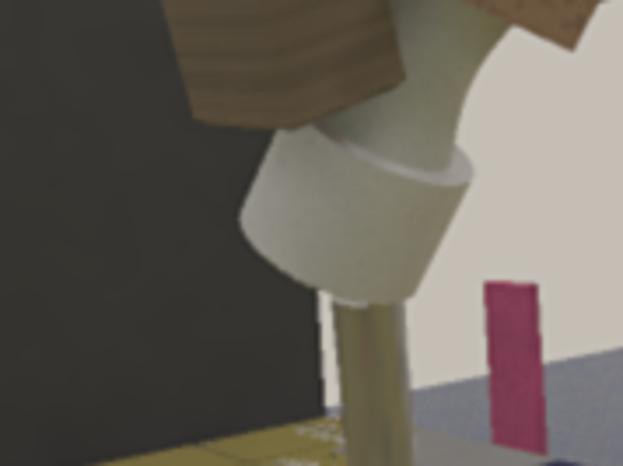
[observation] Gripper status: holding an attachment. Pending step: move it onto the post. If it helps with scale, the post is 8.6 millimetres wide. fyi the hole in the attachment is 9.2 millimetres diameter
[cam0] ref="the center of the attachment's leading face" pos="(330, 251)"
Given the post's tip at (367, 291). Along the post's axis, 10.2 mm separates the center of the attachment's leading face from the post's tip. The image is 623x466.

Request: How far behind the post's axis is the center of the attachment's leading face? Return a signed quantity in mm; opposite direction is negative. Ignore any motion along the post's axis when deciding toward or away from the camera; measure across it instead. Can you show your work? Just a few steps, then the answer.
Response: Leading end at (330, 251), post at (367, 291)
Gap along the axis ≈ 10.2 mm
Pushed straight on, it lands at (338, 341)
Its miss has a component of 46.2 px toward the viewer
Scale that way ≈ 3.54 px/mm
Offset = 46.2 / 3.54 = 13.1 mm
=> -13.1
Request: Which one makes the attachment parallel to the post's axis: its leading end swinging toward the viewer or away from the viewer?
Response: Toward
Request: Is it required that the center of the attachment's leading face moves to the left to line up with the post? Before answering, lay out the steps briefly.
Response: Leading end at (330, 251), post at (367, 291)
Gap along the axis ≈ 10.2 mm
Pushed straight on, it lands at (338, 341)
Its miss has a component of 32.6 px to the left
Scale that way ≈ 9.07 px/mm
Offset = 32.6 / 9.07 = 3.6 mm
=> No
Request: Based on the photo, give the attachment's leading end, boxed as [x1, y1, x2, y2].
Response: [239, 201, 417, 306]
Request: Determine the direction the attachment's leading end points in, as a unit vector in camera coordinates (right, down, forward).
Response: [-0.44, 0.85, 0.29]
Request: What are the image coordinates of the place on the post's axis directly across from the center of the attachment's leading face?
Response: (359, 208)
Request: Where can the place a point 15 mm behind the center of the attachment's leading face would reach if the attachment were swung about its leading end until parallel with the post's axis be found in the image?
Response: (316, 113)
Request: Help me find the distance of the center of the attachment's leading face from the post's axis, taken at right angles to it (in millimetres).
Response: 13.6
